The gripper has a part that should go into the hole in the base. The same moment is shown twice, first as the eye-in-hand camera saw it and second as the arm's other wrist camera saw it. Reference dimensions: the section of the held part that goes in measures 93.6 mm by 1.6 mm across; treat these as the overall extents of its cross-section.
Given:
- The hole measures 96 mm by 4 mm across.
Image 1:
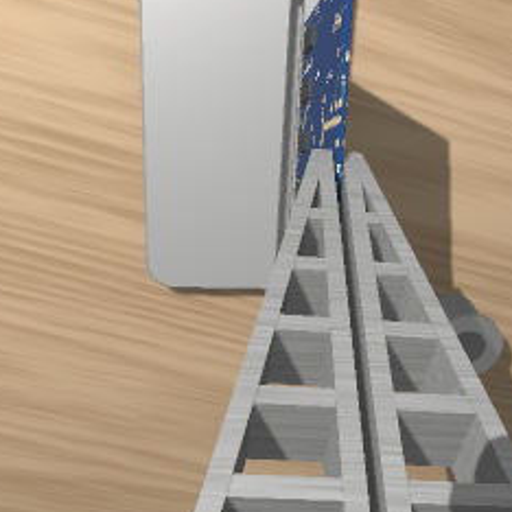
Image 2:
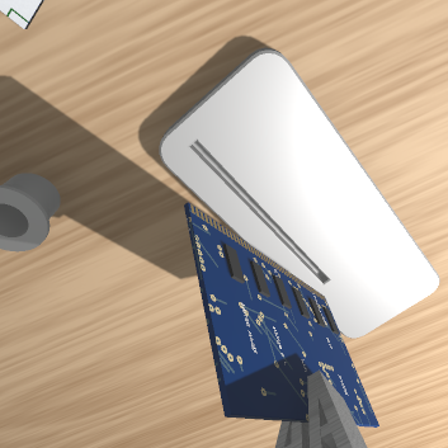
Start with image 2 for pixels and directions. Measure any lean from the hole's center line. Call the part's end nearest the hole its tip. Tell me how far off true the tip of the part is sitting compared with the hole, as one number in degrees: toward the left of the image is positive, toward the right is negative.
9°

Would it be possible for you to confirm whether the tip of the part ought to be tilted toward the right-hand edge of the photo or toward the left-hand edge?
It ought to be tilted toward the right-hand edge.

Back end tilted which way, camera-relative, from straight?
Away from the camera.

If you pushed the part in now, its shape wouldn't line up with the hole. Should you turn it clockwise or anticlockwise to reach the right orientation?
Turn it anticlockwise.

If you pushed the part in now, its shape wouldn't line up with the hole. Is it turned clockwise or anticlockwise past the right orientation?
It's turned clockwise past it.

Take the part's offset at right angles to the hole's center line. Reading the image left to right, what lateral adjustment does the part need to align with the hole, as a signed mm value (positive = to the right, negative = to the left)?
+1.2 mm

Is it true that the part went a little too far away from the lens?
No
